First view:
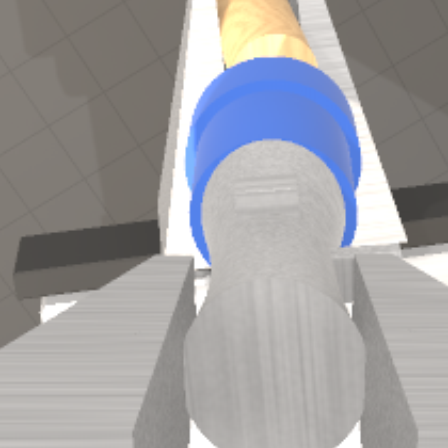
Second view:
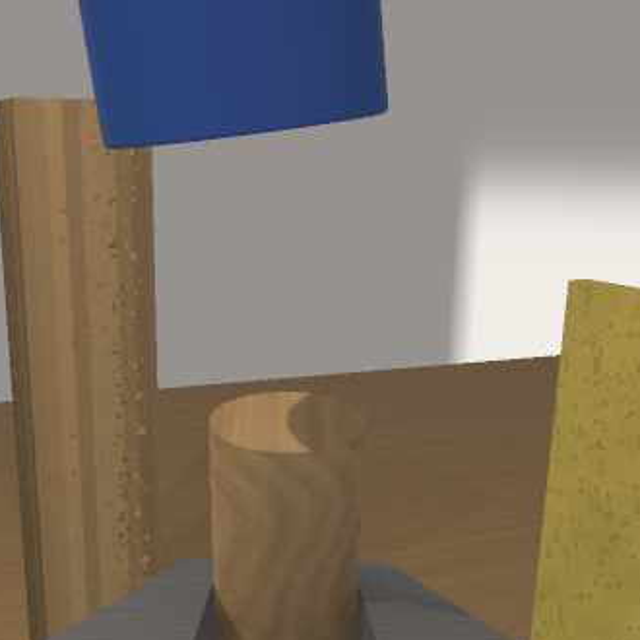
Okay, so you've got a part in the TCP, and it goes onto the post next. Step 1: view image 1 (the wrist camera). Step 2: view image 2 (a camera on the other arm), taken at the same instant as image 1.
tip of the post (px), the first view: [274, 76]
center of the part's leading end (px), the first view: [272, 135]
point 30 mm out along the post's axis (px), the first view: [301, 148]
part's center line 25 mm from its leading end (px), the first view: [273, 200]
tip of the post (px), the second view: [287, 420]
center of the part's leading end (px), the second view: [245, 130]
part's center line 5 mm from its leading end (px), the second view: [238, 68]
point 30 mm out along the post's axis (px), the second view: [290, 91]
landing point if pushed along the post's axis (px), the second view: [248, 414]
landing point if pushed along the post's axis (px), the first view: [252, 72]

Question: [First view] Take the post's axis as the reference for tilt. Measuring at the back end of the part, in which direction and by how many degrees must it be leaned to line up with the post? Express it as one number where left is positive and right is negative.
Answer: -6°

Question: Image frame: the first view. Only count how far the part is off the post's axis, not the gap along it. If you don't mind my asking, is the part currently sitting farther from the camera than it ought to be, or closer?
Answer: closer

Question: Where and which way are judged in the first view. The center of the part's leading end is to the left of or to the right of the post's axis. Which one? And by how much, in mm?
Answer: left, 3.5 mm

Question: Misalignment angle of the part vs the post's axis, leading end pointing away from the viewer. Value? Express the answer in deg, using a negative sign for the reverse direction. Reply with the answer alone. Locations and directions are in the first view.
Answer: 7

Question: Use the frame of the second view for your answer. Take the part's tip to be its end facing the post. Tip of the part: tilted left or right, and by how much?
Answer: Right by 7°

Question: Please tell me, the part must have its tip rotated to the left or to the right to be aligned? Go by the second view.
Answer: To the left.

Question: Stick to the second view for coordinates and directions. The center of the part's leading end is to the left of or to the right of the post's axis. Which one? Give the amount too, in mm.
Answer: left, 3.8 mm
